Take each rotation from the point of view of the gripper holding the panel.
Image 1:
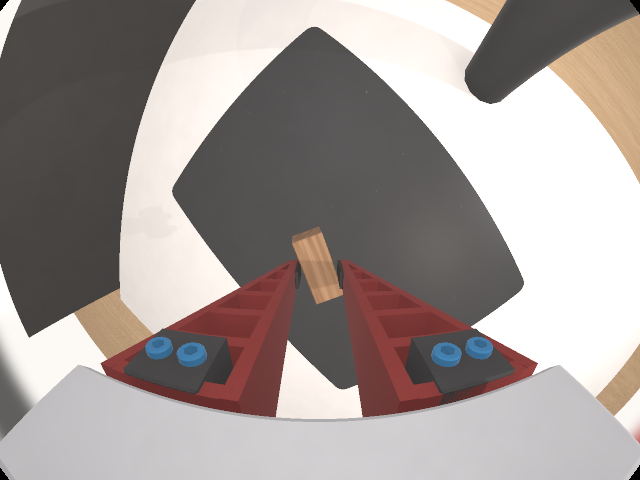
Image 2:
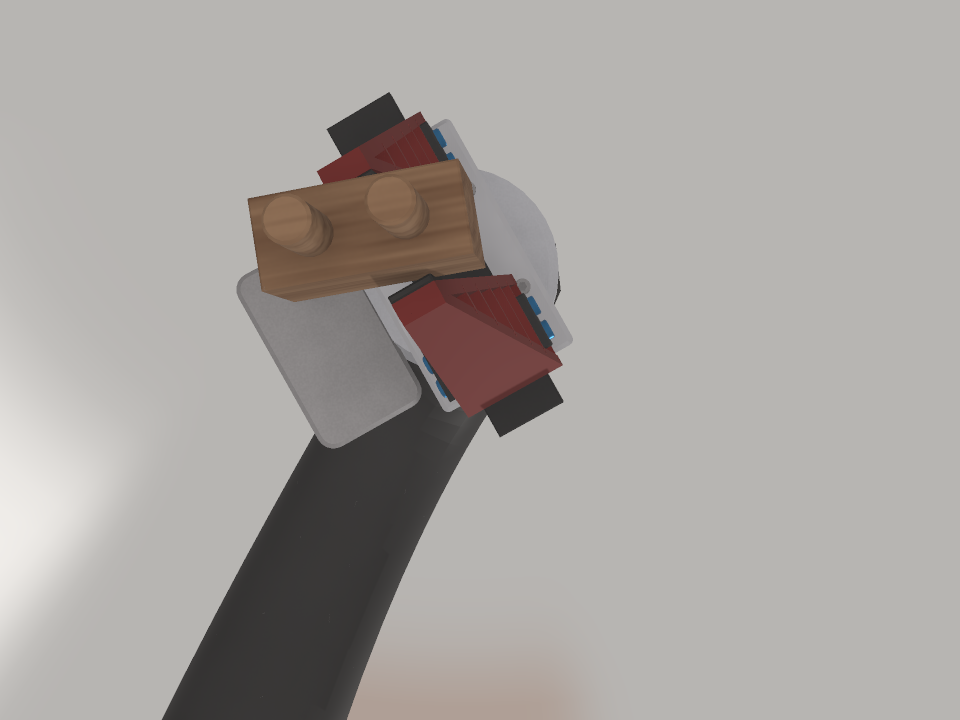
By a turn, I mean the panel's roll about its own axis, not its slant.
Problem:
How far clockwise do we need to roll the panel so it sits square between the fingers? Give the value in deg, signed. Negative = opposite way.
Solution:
20
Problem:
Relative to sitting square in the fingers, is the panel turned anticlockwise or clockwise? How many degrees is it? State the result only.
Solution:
Anticlockwise, 20°
